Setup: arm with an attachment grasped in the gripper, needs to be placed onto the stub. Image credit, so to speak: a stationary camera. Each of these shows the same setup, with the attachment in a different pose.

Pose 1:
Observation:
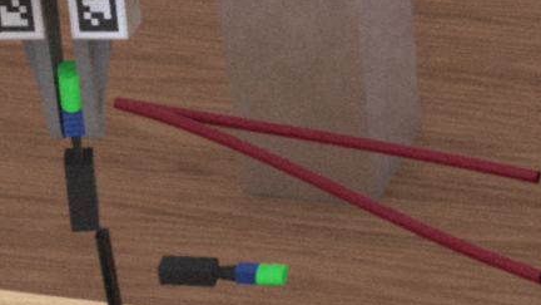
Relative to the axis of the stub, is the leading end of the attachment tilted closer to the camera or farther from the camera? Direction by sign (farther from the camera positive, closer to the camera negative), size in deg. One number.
1
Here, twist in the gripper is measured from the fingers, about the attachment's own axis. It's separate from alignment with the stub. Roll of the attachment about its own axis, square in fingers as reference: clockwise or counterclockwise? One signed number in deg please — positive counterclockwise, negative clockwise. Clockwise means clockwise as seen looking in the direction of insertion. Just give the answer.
14
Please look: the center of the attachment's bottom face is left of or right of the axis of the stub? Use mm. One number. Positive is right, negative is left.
-4.4
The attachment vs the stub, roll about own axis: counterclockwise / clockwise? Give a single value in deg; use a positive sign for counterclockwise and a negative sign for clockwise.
14
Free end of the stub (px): (101, 232)
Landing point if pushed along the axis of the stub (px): (87, 231)
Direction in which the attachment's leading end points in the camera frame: [0.01, 0.80, 0.60]

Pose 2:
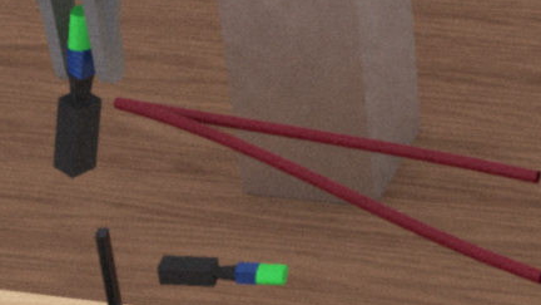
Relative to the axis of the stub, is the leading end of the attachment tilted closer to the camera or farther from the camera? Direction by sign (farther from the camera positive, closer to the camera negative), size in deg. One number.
3
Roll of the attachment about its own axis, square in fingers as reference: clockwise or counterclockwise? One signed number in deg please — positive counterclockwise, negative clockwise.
-13
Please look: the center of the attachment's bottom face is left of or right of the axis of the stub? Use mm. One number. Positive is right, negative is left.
-4.6
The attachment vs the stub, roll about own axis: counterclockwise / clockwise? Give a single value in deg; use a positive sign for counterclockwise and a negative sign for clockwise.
-30
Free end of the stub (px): (101, 232)
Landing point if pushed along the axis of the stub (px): (87, 237)
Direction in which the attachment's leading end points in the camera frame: [-0.15, 0.79, 0.59]

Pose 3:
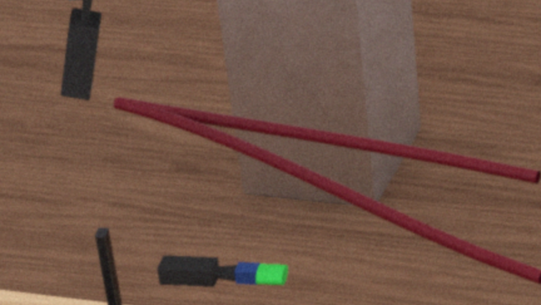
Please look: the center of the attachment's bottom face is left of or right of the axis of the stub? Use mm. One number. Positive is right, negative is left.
0.2
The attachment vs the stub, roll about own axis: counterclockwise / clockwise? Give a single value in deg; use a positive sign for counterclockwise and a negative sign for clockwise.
9
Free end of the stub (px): (101, 232)
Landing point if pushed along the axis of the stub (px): (103, 235)
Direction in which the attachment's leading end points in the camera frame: [-0.19, 0.80, 0.57]

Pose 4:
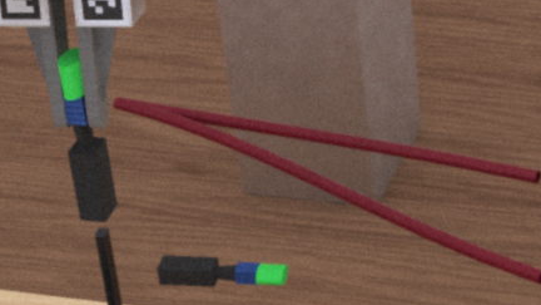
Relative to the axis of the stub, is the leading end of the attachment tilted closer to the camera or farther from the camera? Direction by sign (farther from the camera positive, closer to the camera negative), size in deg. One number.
0
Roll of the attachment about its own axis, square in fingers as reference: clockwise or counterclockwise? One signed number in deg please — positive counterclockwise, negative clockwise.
-8
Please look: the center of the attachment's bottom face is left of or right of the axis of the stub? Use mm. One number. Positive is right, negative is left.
0.3
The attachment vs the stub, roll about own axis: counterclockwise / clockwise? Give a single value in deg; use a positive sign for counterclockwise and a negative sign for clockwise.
-8
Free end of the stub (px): (101, 232)
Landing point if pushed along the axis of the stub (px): (103, 235)
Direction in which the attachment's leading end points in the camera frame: [0.08, 0.81, 0.59]

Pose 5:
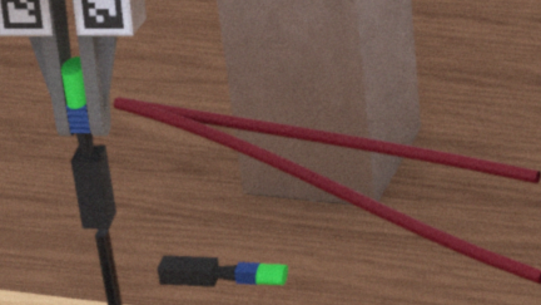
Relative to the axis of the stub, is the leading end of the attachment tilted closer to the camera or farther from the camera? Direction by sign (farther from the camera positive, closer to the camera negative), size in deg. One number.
0
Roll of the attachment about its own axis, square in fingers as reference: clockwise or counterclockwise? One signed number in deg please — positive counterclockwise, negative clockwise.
0
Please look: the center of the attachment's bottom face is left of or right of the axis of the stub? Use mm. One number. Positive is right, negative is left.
0.0
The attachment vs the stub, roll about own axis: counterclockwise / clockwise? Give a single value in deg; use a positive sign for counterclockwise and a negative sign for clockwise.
0
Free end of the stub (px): (101, 232)
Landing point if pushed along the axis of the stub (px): (101, 232)
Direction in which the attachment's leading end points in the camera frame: [0.07, 0.81, 0.58]

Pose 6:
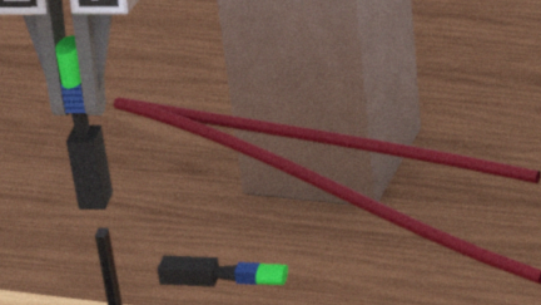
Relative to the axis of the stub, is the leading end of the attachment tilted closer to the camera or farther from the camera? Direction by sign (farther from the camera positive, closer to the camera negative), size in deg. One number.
0
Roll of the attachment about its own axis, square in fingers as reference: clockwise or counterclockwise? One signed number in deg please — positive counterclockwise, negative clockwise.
0
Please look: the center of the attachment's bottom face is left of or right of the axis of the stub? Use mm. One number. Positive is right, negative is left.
0.0
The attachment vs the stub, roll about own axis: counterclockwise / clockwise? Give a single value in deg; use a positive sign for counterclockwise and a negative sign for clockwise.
0
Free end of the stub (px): (101, 232)
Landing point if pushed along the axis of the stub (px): (101, 232)
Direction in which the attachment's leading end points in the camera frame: [0.08, 0.81, 0.59]
